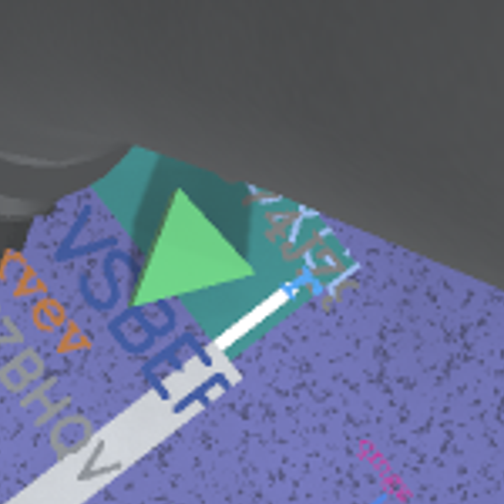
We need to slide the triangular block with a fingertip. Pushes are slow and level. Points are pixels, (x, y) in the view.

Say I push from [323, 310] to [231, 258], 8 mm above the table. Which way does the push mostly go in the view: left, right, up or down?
left

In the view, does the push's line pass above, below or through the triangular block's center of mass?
Above it

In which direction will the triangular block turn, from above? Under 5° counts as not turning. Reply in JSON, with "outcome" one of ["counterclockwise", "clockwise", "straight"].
{"outcome": "counterclockwise"}
